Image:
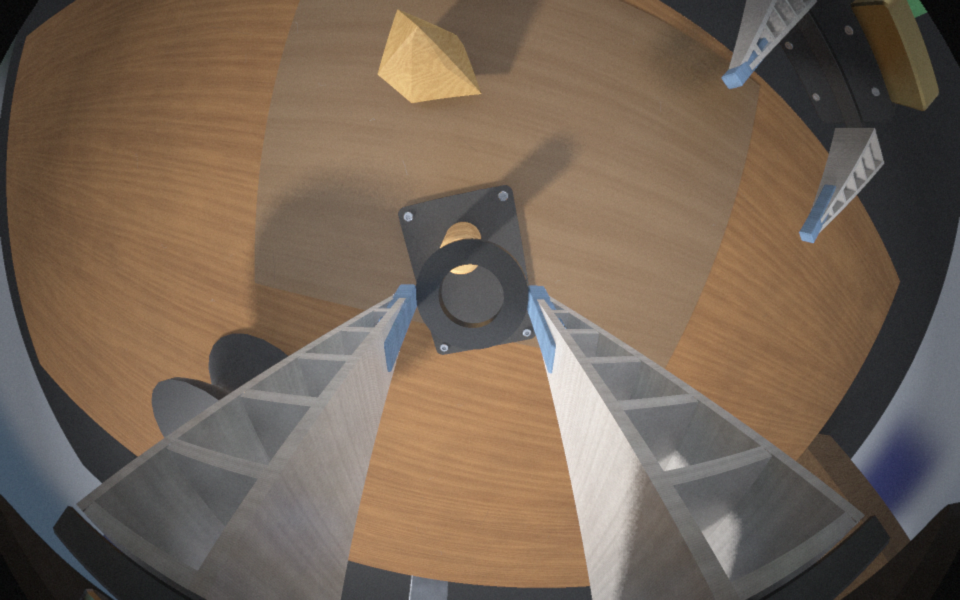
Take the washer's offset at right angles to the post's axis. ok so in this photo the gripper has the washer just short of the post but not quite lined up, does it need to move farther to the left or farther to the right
farther to the left

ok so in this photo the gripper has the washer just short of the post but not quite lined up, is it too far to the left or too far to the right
too far to the right

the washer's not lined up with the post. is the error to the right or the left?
to the right

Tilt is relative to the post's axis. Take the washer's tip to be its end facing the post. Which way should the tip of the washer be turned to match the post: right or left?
Left

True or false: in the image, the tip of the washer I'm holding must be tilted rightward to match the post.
False

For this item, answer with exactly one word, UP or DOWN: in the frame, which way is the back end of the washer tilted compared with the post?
UP

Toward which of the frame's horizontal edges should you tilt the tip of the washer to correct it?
Toward the top edge

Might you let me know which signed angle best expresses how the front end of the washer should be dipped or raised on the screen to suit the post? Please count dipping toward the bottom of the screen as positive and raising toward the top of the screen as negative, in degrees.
-6.1°
